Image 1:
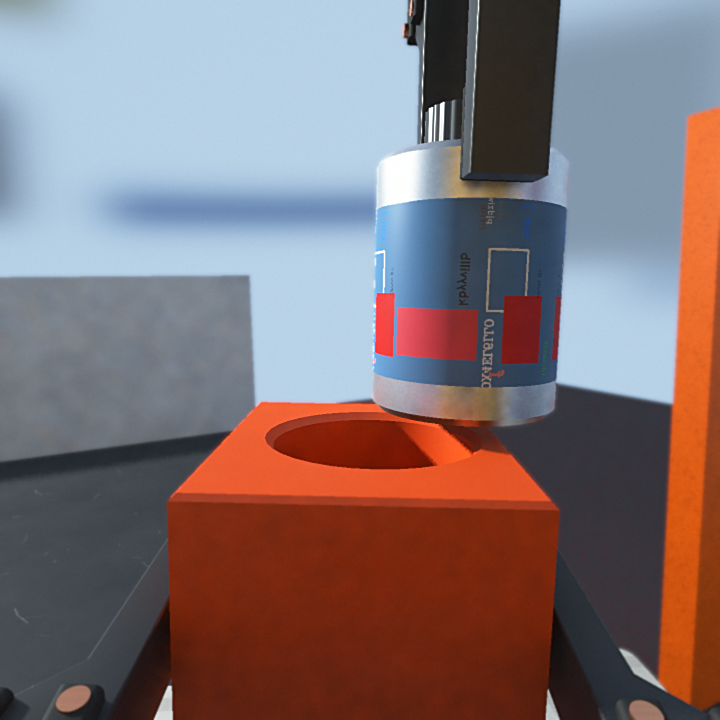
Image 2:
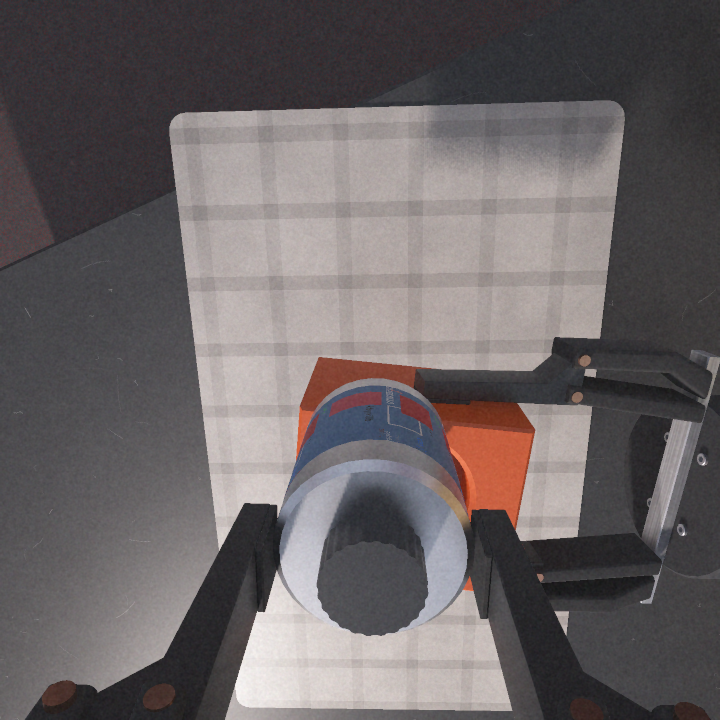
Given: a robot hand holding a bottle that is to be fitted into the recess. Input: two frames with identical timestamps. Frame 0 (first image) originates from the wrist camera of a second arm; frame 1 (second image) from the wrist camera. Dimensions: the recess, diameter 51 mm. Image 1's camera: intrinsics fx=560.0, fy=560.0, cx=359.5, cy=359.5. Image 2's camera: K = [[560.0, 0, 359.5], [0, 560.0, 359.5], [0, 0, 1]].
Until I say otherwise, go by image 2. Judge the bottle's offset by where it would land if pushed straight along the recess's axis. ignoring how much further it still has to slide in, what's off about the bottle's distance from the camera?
it's too close

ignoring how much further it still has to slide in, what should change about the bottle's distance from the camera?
make it farther

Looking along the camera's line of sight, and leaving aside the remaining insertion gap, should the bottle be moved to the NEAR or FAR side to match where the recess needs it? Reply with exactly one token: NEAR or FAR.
FAR

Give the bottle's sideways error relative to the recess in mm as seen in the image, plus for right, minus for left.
-9 mm

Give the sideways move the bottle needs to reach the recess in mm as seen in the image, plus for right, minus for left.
+9 mm
